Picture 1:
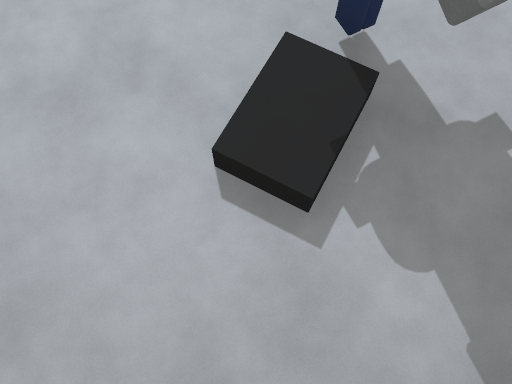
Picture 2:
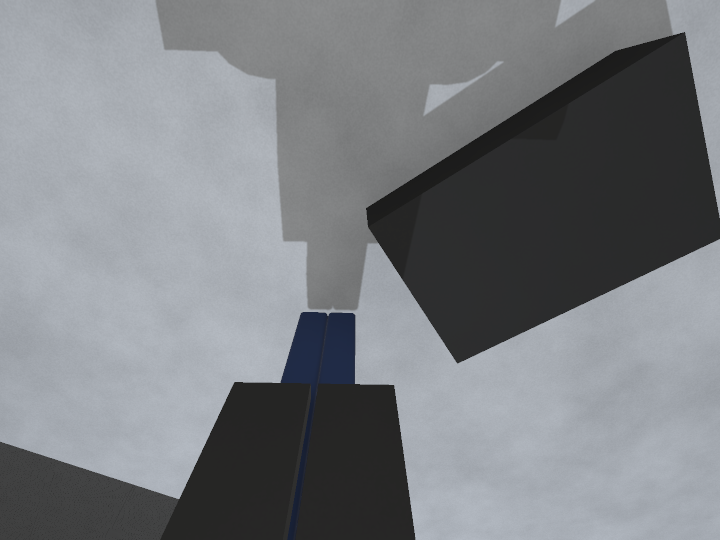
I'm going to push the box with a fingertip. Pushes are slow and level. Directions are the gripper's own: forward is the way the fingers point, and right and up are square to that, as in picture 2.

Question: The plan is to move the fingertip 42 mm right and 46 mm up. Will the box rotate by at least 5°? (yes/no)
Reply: yes

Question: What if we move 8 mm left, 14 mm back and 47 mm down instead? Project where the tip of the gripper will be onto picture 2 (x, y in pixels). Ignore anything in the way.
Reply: (309, 435)

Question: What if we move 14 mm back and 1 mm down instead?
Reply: (325, 354)
